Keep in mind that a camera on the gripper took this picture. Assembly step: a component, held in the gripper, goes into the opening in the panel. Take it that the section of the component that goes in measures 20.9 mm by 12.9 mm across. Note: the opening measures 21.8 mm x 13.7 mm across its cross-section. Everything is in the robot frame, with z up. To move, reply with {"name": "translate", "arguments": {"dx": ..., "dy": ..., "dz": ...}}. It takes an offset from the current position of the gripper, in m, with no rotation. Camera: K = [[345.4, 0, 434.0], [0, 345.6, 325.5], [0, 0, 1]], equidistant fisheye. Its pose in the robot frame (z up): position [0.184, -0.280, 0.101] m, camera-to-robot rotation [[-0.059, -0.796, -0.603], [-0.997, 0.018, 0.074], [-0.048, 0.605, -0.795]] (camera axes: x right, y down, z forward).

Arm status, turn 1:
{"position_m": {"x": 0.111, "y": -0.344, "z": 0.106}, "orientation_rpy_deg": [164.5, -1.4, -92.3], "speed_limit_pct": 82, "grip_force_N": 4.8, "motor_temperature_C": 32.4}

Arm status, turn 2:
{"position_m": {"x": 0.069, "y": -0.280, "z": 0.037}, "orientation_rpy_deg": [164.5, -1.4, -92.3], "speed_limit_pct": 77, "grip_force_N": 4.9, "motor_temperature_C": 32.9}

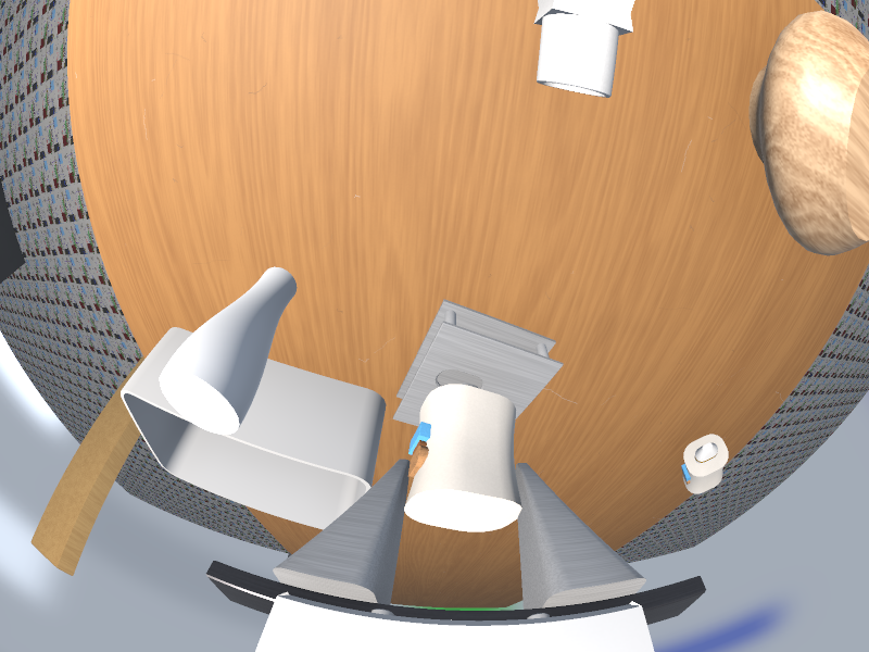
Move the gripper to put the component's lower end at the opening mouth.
{"name": "translate", "arguments": {"dx": -0.001, "dy": 0.004, "dz": -0.004}}

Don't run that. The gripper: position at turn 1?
{"x": 0.111, "y": -0.344, "z": 0.106}

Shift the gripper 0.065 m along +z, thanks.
{"name": "translate", "arguments": {"dx": 0.000, "dy": 0.000, "dz": 0.065}}

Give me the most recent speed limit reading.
77%
